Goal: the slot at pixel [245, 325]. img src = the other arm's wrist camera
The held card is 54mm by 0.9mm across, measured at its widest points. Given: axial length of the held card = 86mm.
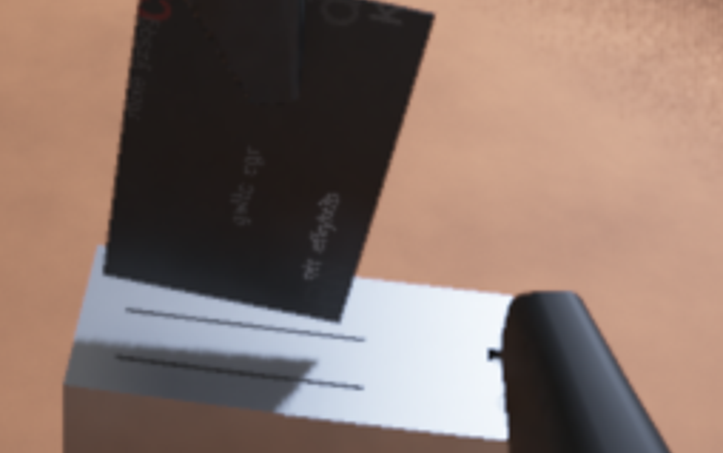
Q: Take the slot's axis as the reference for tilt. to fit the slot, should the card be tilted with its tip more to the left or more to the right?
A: right
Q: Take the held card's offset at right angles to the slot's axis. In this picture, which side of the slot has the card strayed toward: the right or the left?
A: It has strayed toward the left.
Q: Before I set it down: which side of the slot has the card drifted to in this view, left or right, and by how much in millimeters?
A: Left, 6 millimeters
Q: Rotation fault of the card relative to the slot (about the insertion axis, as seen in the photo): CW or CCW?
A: CW
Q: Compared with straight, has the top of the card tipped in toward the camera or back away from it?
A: It has tipped 5 degrees in toward the camera.
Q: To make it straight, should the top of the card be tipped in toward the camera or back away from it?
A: It should be tipped 5 degrees back away from the camera.
